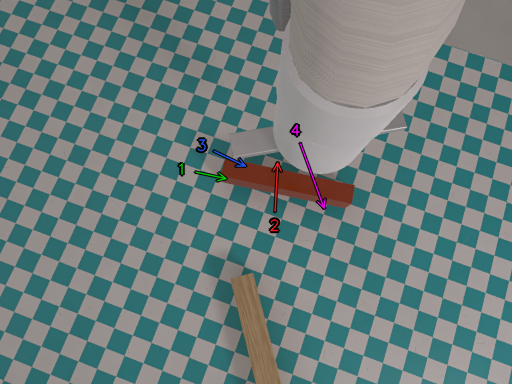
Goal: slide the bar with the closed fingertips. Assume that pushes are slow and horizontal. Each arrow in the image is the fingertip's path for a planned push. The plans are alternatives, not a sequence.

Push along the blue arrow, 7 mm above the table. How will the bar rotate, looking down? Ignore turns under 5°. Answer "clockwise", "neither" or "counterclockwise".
neither

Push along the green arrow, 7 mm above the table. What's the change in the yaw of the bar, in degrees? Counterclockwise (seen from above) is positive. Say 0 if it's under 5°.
0

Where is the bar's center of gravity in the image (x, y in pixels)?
(286, 183)
